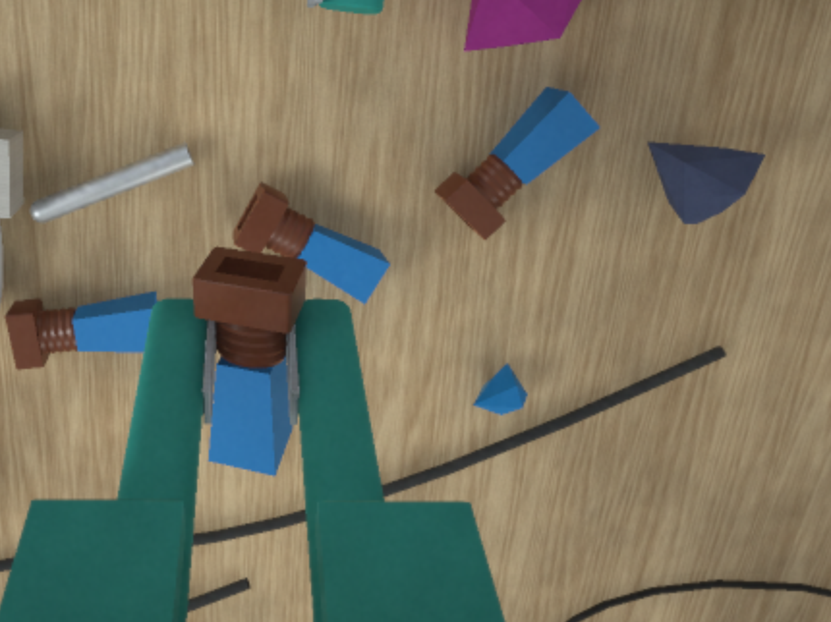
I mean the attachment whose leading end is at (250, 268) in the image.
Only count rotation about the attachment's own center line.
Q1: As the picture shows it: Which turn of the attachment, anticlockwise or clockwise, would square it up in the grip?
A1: Anticlockwise
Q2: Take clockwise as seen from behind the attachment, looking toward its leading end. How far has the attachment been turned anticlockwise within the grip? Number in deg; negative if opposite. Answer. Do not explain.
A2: 16.8
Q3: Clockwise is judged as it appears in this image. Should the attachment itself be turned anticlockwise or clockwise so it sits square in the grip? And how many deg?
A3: Anticlockwise, 16.8 degrees
